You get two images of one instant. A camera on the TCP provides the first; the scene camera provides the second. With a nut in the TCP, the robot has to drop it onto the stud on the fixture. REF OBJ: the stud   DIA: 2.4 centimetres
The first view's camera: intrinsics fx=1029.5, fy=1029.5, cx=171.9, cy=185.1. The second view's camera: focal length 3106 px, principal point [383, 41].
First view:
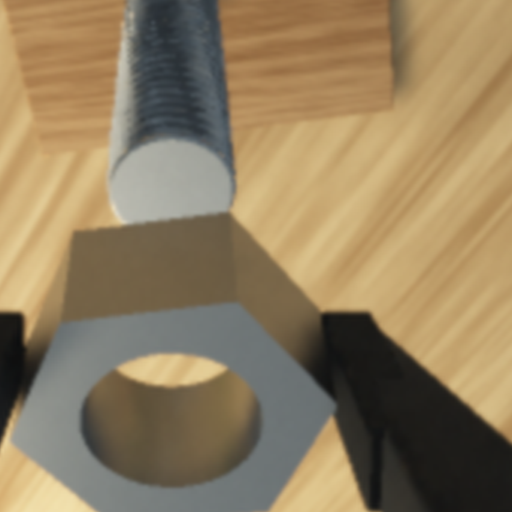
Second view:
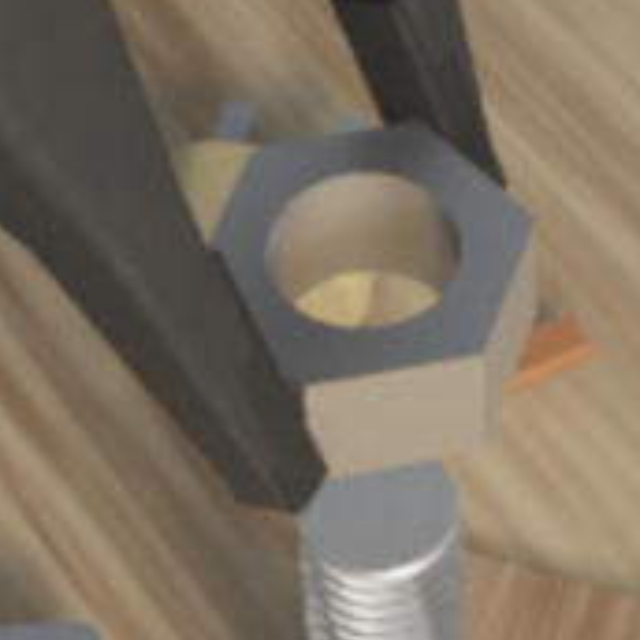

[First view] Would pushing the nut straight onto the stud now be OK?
Yes. It's lined up and straight, so guide it straight on.
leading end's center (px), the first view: [171, 325]
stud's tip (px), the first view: [171, 192]
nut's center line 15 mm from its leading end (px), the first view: [171, 395]
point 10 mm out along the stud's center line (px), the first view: [171, 223]
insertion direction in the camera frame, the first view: [0.00, -0.53, 0.85]
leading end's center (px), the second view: [369, 346]
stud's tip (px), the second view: [377, 505]
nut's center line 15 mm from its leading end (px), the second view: [365, 275]
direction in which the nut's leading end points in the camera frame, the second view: [0.03, 0.67, 0.74]
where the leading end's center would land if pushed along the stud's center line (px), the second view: [378, 506]
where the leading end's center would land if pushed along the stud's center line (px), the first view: [171, 192]
